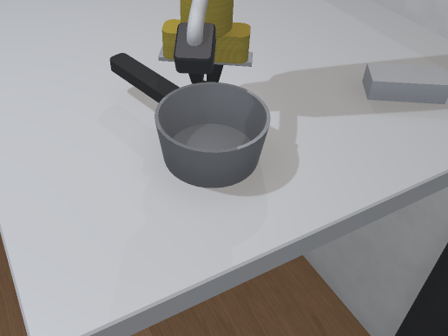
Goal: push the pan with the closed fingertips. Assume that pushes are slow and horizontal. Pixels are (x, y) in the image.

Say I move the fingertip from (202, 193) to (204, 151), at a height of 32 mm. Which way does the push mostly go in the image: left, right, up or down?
up

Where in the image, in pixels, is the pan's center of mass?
(205, 134)

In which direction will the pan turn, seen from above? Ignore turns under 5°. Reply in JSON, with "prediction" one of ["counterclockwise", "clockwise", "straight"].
{"prediction": "straight"}
